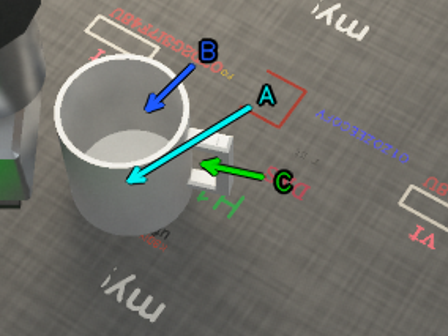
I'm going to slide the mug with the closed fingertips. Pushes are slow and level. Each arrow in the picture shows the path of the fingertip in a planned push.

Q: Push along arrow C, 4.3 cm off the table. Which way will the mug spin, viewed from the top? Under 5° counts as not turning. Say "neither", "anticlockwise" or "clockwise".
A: neither
